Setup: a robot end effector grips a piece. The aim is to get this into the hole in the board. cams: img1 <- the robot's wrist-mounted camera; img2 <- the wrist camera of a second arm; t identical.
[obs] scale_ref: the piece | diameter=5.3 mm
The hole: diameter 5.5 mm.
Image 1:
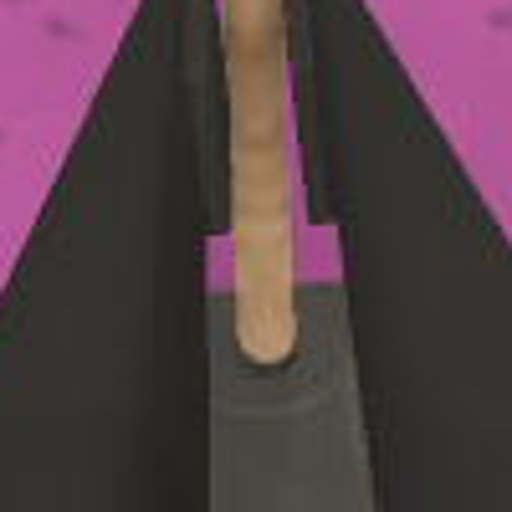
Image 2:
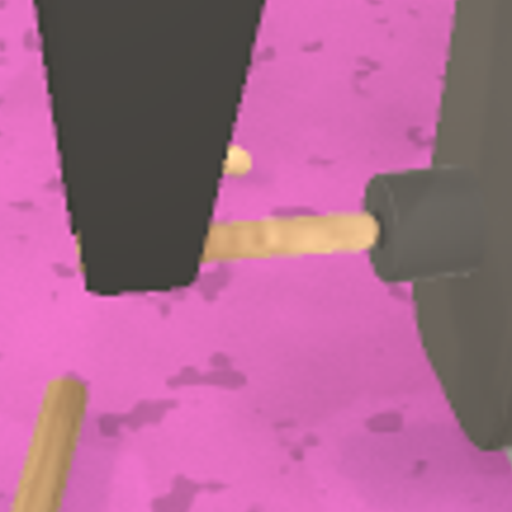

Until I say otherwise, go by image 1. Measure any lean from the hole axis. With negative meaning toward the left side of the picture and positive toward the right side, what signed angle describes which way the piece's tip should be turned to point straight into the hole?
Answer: +5°
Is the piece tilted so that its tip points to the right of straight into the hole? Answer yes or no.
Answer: no
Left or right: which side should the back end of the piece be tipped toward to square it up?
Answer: Left
